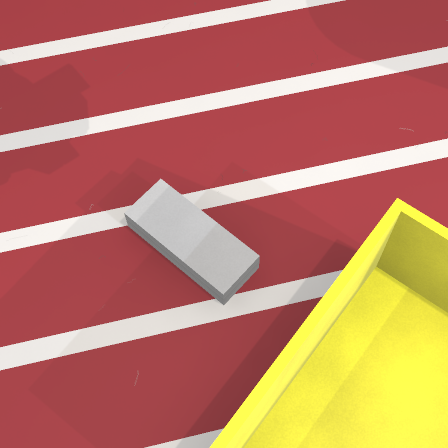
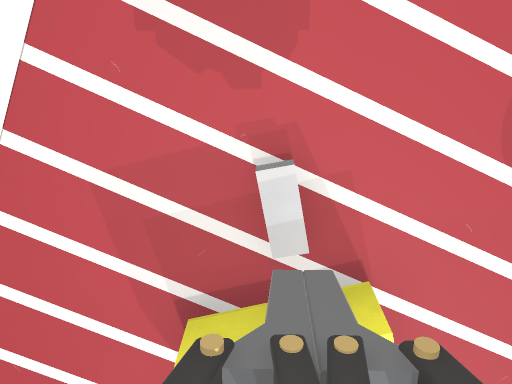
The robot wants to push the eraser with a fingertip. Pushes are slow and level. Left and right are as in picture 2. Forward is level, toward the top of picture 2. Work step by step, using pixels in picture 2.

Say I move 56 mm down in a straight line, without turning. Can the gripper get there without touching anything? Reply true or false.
Path of the gripper's tip: (301, 297) to (290, 219)
Height above the table: 147 mm to 91 mm
Nothing is in the way.
Answer: true
